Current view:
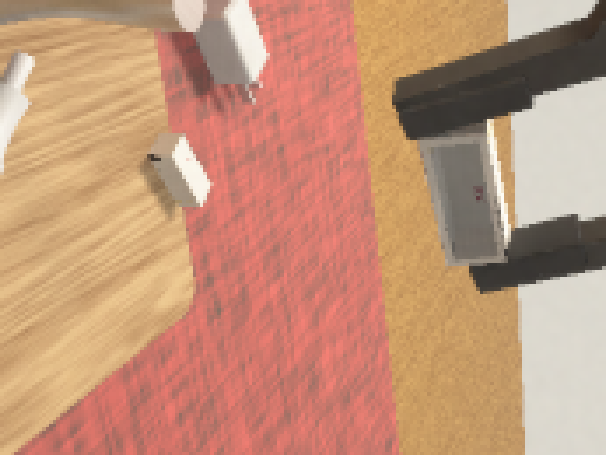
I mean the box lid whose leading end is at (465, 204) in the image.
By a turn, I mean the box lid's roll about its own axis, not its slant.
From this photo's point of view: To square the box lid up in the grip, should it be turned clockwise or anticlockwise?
Anticlockwise
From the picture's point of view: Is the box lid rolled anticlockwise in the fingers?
No
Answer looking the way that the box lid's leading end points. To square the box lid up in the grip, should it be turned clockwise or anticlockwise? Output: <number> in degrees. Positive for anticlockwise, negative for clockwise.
-10
